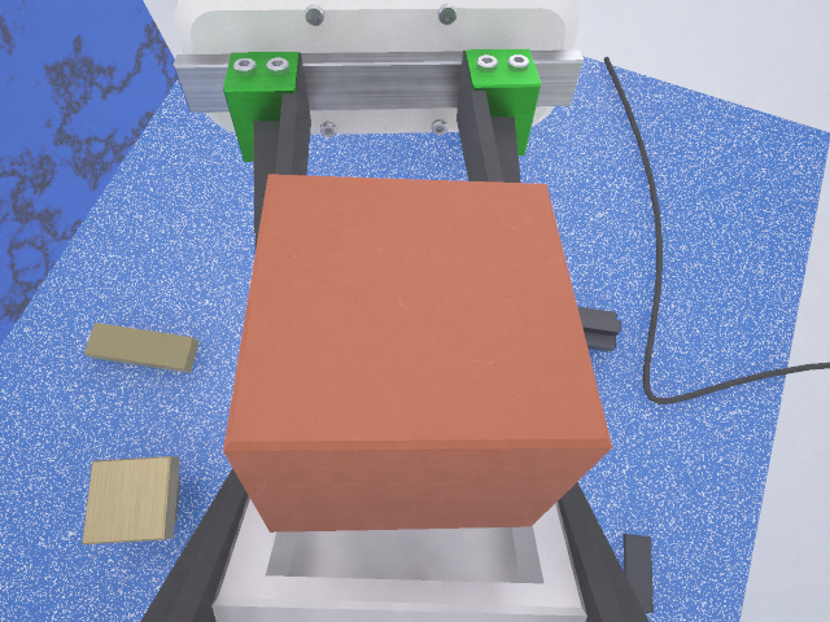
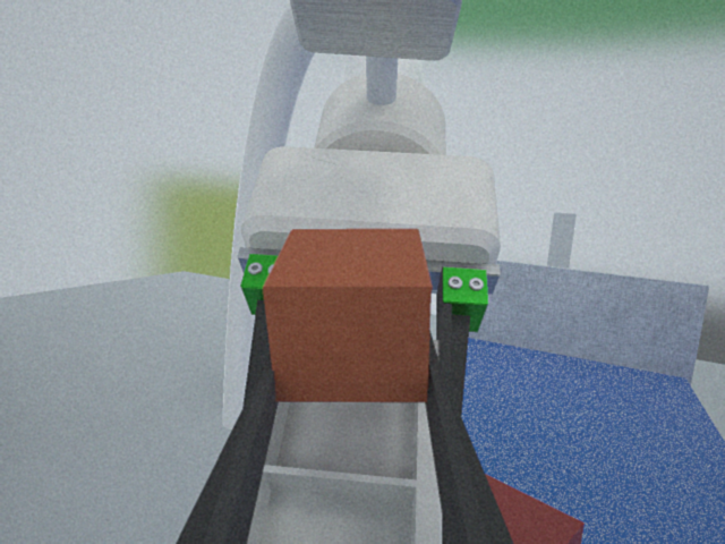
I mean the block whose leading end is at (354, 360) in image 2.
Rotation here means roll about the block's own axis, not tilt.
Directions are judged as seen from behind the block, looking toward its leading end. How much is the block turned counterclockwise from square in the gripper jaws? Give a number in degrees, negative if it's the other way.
-1.6
